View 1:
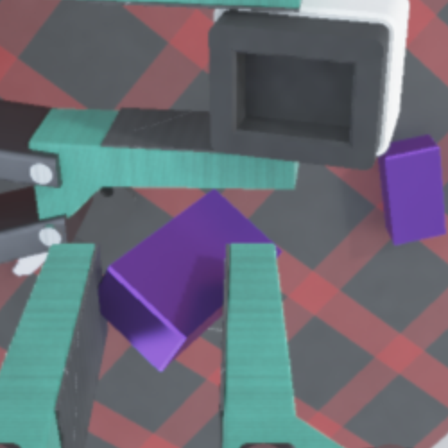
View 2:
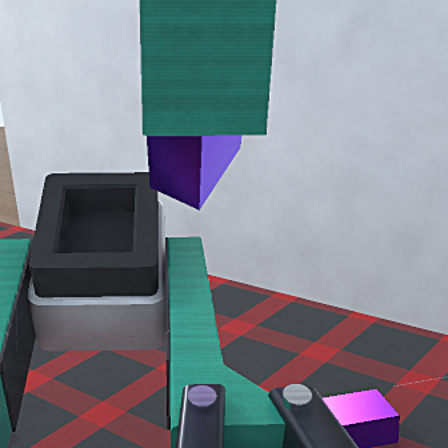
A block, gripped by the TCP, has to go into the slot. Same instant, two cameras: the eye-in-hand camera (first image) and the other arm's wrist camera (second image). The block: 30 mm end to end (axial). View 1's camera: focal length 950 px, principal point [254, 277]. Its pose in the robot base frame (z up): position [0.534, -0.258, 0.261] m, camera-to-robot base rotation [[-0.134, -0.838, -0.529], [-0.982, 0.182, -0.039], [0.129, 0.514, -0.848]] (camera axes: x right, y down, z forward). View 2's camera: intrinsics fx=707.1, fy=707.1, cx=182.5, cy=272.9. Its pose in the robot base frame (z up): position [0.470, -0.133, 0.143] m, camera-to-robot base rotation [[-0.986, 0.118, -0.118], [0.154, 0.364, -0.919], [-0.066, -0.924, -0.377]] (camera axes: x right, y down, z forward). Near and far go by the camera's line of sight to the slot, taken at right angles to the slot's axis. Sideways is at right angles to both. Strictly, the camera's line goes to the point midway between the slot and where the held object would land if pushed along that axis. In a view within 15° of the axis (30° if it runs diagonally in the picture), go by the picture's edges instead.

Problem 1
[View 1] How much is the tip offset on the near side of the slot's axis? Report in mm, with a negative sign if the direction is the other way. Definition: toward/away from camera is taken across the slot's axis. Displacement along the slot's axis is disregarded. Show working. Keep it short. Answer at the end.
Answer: View 1: tip at [237, 235], slot at [292, 99]
View 2: tip at [195, 168], slot at [97, 216]
Let g be the gap along the axis, d the offset away from view 1's camera, and s the offset to the right in view 1
s ≈ 2.5 mm
In view 1 it looks 26.1 mm out along the axis: 0.45 g + 0.89 d - 0.01 s = 26.1
In view 2 it looks 7.3 mm out along the axis: 0.78 g - 0.32 d + 0.54 s = 7.3
Solving: g = 16.3 mm, d = 21.1 mm
Final answer: -21.1

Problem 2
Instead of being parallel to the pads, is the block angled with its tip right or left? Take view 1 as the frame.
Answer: Right

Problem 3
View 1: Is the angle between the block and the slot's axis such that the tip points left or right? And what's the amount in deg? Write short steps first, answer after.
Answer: Tip at [237, 235]
30 mm back along its center line: [135, 319]
If it were straight, that would be at [187, 335]
The difference has a component of 53.1 px left
At about 6.35 px/mm, that's 53.1 / 6.35 = 8.4 mm
Its back end leans asin(8.4 / 30) = 16° that way, so its tip points right
Final answer: 16° right

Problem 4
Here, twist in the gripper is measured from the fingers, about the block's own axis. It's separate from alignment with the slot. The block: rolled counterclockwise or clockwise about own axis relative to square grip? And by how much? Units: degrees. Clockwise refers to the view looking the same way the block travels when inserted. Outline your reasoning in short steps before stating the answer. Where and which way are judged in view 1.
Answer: Across its tip, its midline runs from [205, 206] to [268, 265]
Square in the fingers, that would run from [201, 224] to [274, 248]
So it's rolled about 31° clockwise
Final answer: 31° clockwise

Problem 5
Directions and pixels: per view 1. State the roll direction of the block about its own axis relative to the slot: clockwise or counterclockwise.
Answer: Clockwise

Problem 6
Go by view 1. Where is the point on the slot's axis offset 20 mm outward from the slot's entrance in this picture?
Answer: [266, 148]

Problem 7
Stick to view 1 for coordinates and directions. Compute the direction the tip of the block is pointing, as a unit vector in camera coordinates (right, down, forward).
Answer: [0.53, -0.48, 0.71]

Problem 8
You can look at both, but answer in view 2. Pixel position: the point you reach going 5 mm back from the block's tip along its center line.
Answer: [196, 152]

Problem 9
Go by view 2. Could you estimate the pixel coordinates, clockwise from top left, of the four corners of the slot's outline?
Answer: [66, 186], [135, 185], [132, 249], [56, 250]

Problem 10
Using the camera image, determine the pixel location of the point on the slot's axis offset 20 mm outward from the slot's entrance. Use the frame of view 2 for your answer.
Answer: [89, 135]

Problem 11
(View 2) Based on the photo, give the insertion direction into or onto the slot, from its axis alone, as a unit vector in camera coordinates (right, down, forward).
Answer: [-0.01, 0.72, 0.69]

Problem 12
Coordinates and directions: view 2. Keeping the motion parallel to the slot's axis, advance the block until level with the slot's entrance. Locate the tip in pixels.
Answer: [194, 234]

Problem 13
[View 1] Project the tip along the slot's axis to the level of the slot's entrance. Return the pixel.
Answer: [259, 192]

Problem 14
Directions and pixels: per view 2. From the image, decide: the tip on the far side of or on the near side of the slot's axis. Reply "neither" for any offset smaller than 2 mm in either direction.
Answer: Near side

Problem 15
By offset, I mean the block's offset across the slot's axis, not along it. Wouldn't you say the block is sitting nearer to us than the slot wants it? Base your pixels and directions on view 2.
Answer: Yes

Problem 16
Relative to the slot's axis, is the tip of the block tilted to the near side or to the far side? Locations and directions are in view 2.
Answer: Far side
